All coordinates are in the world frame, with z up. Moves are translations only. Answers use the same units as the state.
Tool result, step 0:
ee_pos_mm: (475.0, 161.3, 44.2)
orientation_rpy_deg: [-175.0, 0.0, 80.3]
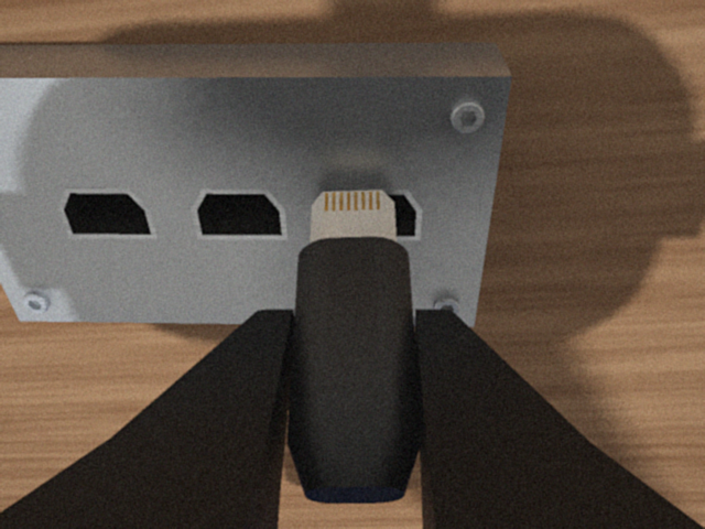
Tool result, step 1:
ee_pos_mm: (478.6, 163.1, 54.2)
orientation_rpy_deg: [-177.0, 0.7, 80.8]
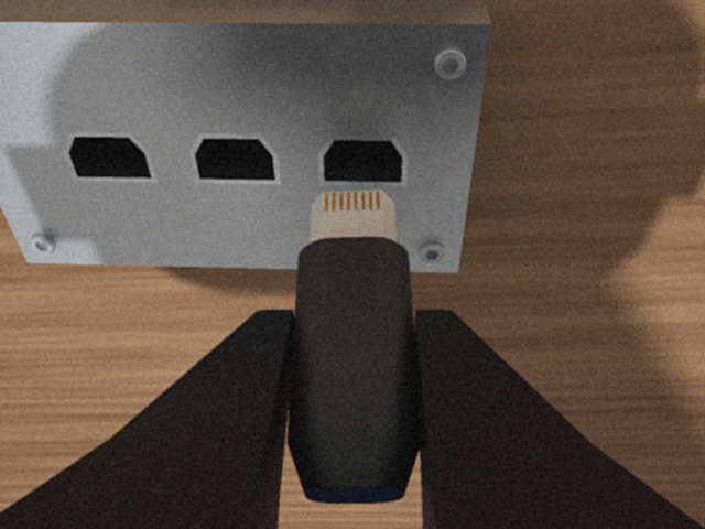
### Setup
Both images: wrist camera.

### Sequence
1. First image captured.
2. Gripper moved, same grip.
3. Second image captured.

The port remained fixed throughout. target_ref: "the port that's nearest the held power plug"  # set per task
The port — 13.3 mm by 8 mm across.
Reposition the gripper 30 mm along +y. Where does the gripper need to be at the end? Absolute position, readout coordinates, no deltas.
(478.6, 193.1, 54.2)
